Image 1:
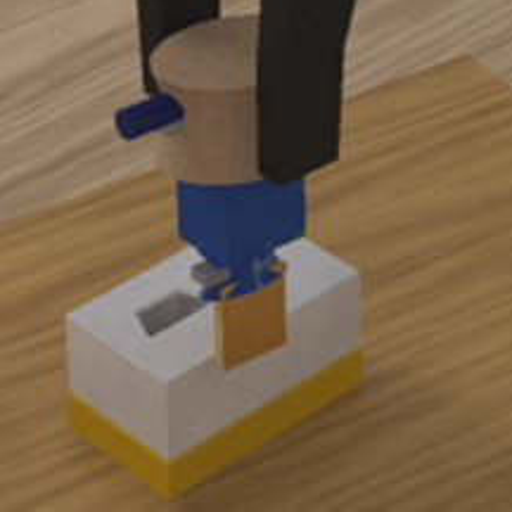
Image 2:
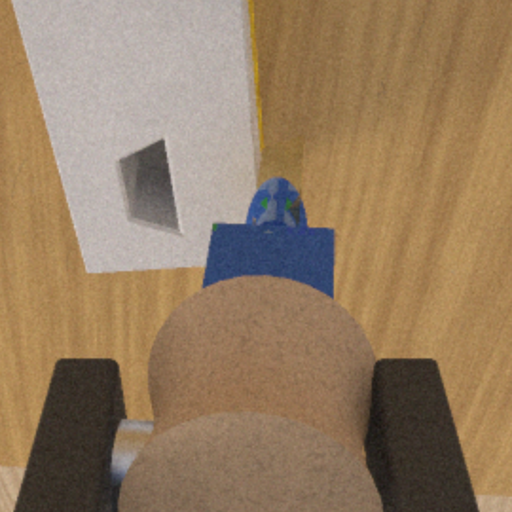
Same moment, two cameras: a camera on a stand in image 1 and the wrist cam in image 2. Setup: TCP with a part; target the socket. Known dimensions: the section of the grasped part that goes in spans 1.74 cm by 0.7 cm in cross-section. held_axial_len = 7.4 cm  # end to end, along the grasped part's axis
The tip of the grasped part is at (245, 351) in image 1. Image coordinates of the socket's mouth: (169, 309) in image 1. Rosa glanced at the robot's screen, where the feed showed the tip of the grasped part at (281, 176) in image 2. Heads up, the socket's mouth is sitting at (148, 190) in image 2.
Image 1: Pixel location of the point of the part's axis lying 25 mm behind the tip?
(242, 253)
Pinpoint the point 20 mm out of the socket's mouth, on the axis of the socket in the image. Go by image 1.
(167, 236)
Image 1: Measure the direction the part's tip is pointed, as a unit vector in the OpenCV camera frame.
[0.04, 0.91, 0.40]
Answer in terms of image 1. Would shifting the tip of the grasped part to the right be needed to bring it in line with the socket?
no
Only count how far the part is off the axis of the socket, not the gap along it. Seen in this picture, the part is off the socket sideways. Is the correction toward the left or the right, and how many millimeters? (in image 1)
Toward the left, 16.5 mm
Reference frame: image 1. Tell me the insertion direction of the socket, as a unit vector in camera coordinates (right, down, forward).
[0.04, 0.87, 0.48]
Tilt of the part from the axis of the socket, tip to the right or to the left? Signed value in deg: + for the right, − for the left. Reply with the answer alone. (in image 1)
1
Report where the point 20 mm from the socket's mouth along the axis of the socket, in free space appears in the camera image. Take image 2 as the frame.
(139, 265)
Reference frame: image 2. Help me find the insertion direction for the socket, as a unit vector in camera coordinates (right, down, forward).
[0.00, -0.75, 0.66]
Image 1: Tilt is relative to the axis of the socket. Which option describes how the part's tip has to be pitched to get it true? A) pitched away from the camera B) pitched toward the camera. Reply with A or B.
A
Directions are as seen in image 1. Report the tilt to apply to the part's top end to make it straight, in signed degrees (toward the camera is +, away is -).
+5°
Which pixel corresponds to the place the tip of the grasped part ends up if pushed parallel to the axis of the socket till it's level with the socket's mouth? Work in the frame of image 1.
(245, 354)
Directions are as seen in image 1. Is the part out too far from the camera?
No
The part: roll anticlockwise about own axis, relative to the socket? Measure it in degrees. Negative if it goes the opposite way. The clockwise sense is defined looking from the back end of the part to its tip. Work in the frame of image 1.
-5
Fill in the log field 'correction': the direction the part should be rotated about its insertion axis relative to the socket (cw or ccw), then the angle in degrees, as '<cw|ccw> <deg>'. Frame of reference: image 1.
ccw 5
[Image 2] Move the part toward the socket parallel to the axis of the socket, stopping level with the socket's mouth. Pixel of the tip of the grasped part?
(281, 174)
